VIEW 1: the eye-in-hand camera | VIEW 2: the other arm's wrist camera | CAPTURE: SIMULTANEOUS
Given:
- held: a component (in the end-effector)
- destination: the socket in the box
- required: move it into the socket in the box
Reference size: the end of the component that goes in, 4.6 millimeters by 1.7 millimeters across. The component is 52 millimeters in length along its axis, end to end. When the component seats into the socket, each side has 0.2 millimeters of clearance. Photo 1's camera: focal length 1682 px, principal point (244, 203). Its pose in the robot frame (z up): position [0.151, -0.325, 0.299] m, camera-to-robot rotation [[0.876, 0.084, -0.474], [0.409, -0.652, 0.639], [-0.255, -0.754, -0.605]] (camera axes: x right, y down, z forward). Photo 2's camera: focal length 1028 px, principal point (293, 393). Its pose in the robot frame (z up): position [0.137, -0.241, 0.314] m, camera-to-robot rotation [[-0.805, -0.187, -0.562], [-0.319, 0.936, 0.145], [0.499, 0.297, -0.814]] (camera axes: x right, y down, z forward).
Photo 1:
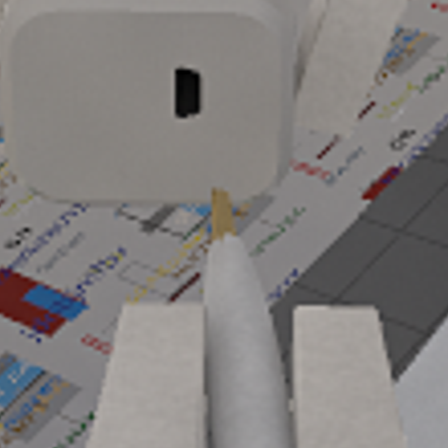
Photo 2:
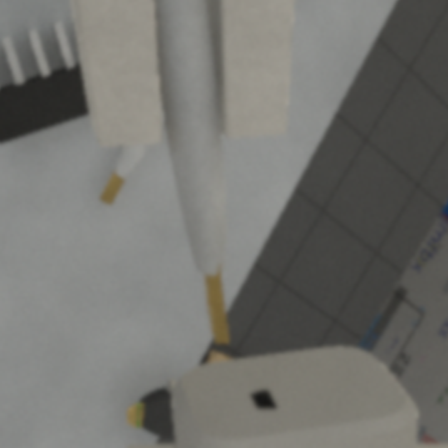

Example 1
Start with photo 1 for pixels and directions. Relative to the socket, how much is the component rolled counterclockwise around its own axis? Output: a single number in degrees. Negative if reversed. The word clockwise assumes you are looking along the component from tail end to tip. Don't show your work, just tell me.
-1
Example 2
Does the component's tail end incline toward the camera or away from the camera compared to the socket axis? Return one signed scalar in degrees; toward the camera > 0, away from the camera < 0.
7
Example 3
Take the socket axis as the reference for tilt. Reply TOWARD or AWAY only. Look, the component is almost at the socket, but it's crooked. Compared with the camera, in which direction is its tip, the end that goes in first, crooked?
AWAY
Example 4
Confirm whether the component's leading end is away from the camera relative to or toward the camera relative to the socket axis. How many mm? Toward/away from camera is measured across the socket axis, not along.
Away, 9.6 mm
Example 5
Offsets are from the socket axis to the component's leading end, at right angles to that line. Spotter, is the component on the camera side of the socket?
No
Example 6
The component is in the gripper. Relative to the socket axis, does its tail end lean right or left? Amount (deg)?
Right, 4°
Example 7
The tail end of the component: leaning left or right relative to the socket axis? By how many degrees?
Right, 4°
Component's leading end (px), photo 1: (220, 209)
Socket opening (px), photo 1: (188, 93)
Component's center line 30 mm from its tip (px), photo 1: (245, 382)
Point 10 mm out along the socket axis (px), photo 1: (185, 149)
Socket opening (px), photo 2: (263, 400)
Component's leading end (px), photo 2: (219, 334)
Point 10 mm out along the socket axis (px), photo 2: (259, 321)
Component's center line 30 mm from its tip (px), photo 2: (189, 95)
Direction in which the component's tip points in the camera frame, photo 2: [0.07, 0.82, 0.57]
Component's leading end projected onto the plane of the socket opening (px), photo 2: (221, 369)
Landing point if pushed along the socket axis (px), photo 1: (220, 182)
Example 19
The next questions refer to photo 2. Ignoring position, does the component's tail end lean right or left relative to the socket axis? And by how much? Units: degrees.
Left, 3°
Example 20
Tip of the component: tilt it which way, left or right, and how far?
3° to the left
